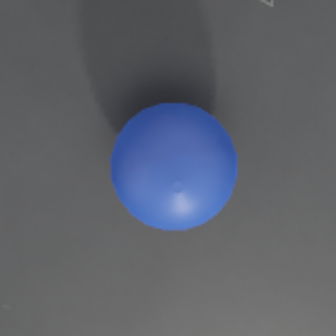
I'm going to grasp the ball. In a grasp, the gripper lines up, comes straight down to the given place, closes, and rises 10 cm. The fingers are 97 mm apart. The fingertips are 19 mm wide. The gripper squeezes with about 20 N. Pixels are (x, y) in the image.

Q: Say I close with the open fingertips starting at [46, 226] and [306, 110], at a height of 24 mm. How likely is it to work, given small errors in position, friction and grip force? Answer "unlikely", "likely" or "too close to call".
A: likely
